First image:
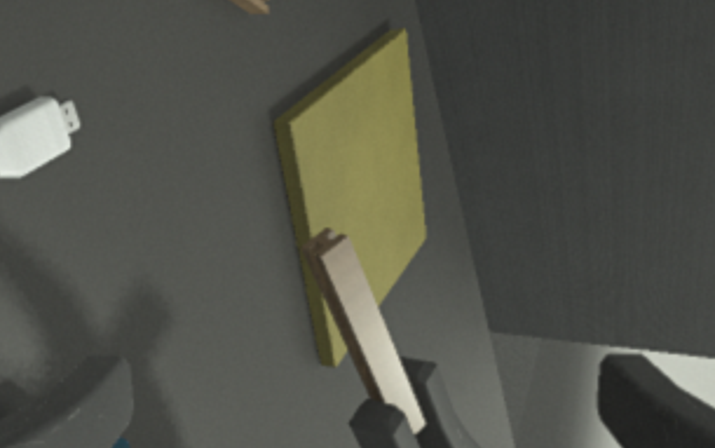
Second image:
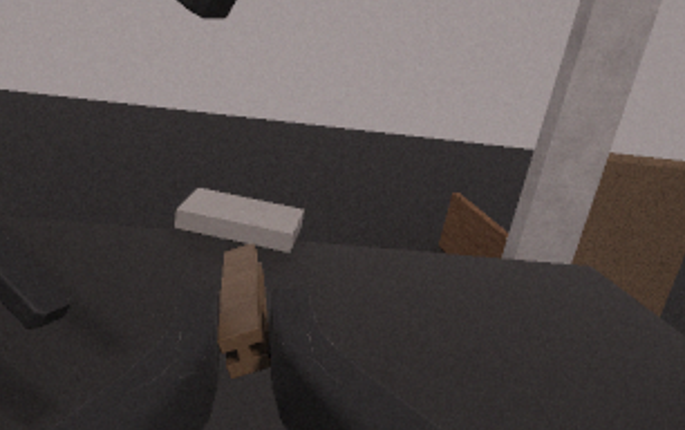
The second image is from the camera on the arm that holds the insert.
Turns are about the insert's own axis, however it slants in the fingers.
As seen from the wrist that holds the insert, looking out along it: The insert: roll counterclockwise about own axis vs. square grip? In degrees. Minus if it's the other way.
18

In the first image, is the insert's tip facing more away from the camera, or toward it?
toward
